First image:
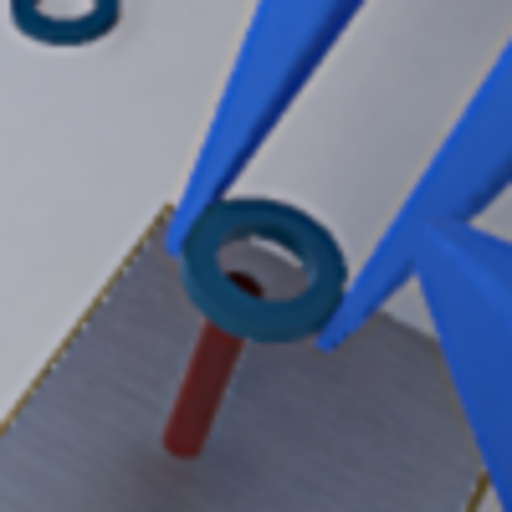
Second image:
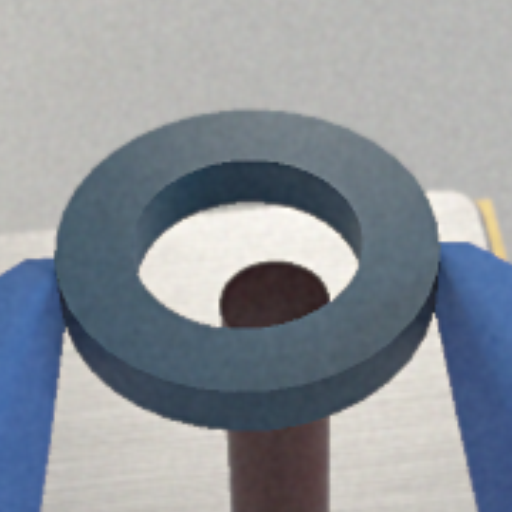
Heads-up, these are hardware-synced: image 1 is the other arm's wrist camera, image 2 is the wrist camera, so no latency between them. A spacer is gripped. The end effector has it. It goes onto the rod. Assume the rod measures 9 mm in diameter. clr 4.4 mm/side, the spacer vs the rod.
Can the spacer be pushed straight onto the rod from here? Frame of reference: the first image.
Yes. It's lined up and straight, so guide it straight on.

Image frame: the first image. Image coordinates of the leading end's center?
(259, 277)

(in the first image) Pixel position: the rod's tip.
(239, 291)

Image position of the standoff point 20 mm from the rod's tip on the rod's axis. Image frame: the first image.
(266, 220)

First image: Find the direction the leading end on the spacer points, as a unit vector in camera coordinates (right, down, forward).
[-0.19, 0.64, 0.74]

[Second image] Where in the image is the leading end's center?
(249, 284)

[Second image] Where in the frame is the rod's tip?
(274, 301)

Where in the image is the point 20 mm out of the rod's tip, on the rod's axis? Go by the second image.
(270, 121)

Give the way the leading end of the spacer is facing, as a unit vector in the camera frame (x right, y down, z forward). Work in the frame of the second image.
[0.01, 0.69, 0.73]

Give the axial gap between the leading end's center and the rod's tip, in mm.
4.1 mm

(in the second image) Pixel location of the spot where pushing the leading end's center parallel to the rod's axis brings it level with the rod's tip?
(250, 318)

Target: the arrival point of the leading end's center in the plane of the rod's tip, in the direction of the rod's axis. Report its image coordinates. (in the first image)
(254, 291)
